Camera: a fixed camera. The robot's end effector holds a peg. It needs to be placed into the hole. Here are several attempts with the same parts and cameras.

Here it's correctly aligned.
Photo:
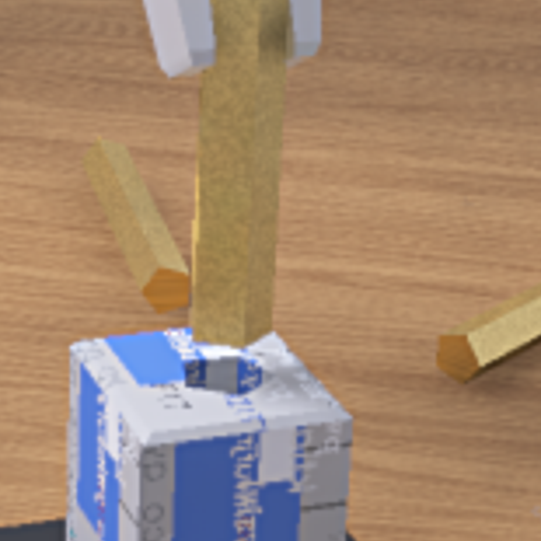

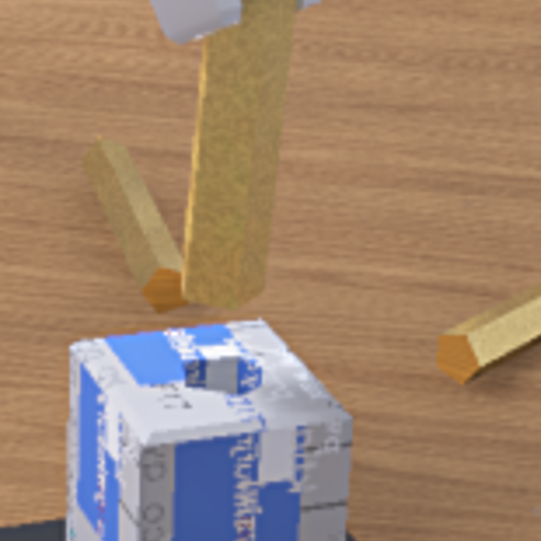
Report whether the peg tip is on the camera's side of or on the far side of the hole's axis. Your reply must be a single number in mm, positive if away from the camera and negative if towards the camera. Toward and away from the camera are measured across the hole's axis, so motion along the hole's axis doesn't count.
-4.1
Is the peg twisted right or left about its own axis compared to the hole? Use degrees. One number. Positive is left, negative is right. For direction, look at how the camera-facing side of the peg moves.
-1.2
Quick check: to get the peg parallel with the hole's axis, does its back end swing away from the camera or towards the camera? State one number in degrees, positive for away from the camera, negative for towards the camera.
2.7
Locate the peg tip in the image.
(218, 290)
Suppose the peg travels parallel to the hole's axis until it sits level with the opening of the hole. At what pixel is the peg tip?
(214, 386)
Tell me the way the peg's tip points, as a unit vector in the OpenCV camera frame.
[-0.07, 0.88, 0.47]

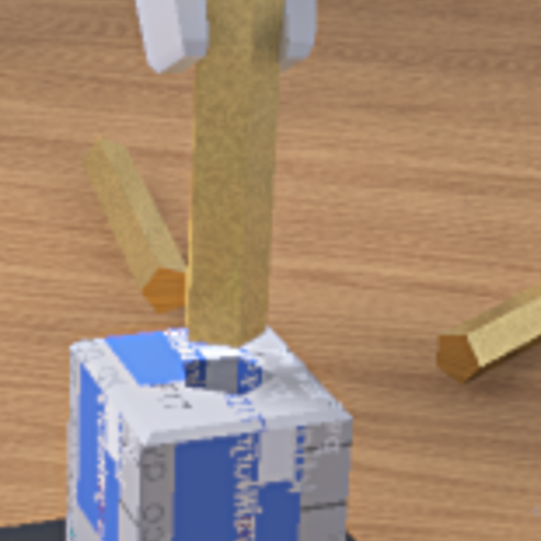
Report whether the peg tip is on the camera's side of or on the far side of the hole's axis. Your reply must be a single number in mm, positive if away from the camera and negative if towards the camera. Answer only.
0.0
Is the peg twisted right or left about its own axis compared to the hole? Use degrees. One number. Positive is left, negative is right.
0.0
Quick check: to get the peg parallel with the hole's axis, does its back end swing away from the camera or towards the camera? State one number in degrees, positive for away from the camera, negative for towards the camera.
-0.3
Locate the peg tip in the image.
(222, 331)
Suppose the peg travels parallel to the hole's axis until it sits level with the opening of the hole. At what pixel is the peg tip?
(220, 374)
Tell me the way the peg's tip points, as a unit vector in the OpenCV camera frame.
[-0.02, 0.91, 0.42]

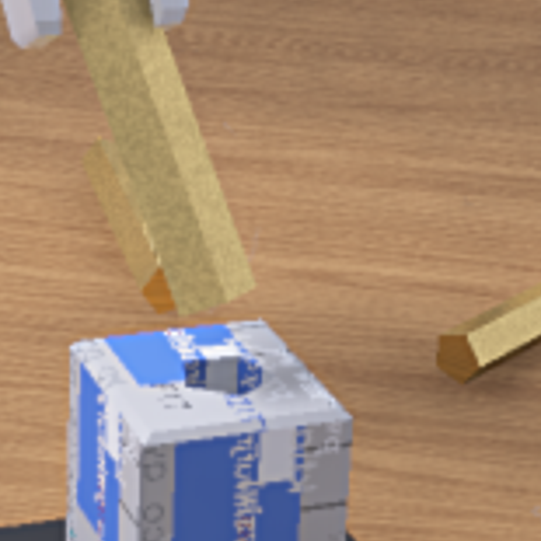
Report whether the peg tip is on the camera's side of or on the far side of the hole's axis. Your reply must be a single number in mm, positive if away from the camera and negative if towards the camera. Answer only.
-1.0
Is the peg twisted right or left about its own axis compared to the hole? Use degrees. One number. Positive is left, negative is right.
-0.7
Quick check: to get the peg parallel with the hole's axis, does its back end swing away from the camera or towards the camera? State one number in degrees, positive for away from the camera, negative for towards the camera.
-16.0
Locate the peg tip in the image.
(214, 301)
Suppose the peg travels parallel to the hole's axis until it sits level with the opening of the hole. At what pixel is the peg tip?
(211, 377)
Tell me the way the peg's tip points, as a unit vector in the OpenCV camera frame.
[0.35, 0.93, 0.13]

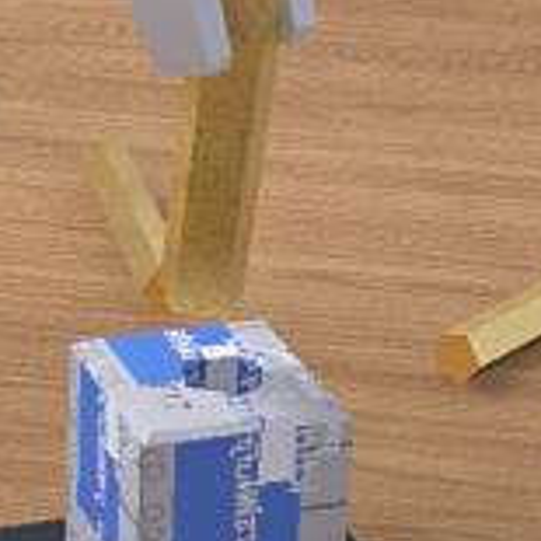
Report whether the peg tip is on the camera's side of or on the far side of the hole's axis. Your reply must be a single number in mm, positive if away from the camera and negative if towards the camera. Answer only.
-0.8
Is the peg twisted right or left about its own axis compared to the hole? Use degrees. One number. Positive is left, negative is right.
-12.5
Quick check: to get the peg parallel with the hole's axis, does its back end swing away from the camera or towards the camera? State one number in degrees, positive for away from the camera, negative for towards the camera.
12.6
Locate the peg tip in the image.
(200, 294)
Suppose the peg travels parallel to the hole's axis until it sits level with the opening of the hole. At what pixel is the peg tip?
(196, 375)
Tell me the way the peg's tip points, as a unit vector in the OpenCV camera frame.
[-0.09, 0.79, 0.61]

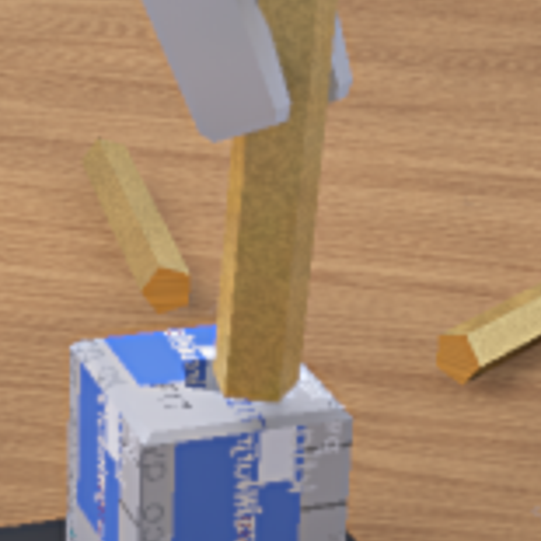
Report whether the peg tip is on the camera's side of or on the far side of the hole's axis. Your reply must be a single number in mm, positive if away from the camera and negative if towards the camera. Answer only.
-14.8
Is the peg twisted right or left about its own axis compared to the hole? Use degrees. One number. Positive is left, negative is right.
-9.6
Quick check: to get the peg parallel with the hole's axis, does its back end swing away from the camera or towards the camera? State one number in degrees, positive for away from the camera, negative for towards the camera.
4.1
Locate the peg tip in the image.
(254, 382)
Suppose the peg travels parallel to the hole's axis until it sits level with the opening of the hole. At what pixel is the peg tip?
(252, 420)
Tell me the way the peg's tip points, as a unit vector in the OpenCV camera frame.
[-0.05, 0.87, 0.49]

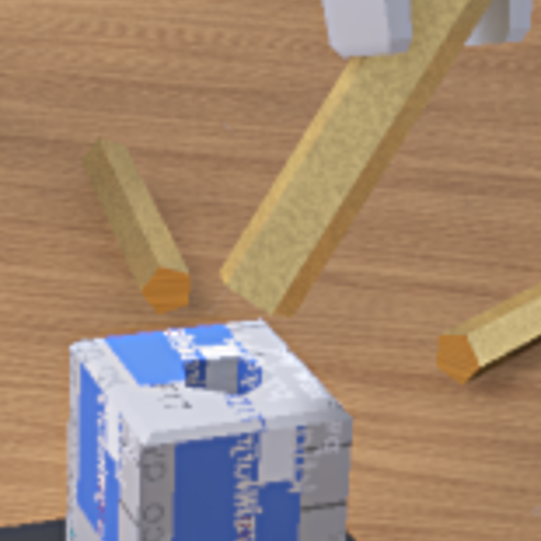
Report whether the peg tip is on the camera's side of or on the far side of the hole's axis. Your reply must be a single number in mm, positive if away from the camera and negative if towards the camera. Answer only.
-8.1
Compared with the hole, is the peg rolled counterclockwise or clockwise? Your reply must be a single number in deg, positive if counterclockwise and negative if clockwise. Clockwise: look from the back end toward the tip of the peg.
1.2
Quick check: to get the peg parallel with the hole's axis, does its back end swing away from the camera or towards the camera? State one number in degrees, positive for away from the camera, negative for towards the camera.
-11.9
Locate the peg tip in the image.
(253, 296)
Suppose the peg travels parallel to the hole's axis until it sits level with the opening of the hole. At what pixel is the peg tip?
(248, 399)
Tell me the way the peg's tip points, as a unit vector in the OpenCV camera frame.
[-0.51, 0.83, 0.22]

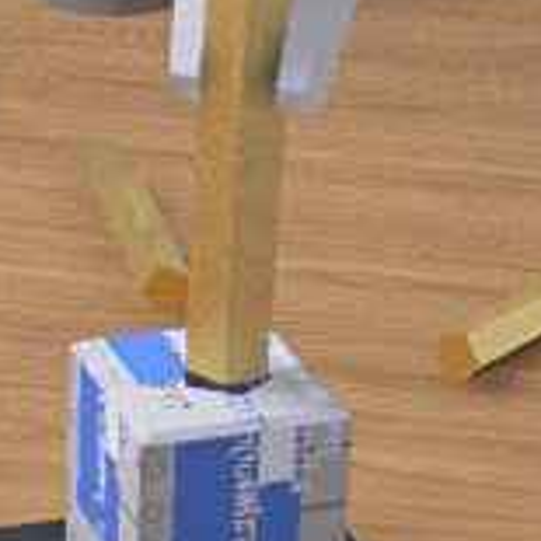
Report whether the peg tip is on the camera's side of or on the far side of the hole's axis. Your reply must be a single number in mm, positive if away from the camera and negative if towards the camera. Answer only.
0.0
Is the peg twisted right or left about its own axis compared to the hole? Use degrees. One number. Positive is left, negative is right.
26.3
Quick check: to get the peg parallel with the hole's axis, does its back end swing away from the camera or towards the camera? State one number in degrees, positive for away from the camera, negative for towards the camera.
-0.7
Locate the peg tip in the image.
(227, 366)
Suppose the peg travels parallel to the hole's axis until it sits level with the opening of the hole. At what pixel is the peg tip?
(226, 375)
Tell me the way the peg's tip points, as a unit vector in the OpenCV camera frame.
[-0.04, 0.91, 0.41]
